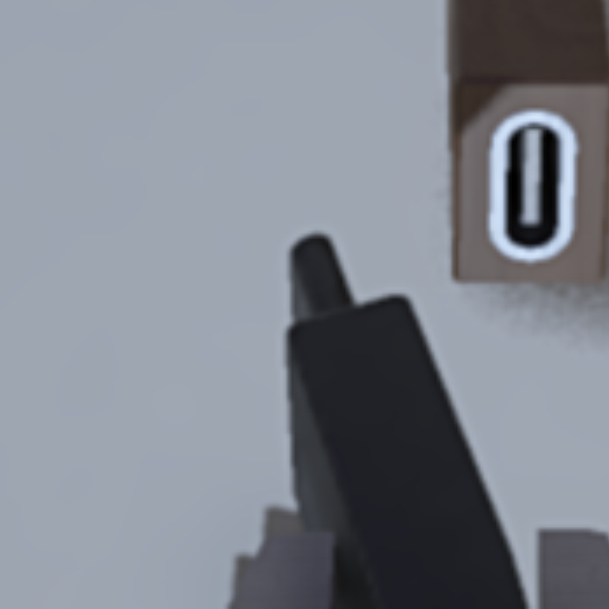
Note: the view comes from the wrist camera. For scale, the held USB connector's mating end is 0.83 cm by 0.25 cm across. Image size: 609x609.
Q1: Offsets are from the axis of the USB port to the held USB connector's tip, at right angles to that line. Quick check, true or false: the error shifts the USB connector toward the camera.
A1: True
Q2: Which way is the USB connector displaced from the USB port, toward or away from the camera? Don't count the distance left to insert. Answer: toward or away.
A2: toward
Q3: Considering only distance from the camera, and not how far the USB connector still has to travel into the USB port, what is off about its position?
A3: It is too close to the camera
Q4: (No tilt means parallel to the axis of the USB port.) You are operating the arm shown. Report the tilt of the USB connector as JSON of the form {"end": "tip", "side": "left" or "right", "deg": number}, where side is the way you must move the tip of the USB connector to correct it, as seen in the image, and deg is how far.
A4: {"end": "tip", "side": "right", "deg": 18}
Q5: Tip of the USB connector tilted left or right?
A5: Left
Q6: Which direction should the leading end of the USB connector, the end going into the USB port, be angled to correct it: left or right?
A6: right
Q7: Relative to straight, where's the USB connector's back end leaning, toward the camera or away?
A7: It's leaning away from the camera.
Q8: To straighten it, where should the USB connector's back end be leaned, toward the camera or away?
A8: It should be leaned toward the camera.
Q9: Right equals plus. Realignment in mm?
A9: 12.4 mm
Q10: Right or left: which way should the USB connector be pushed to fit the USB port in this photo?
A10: It should be pushed to the right.
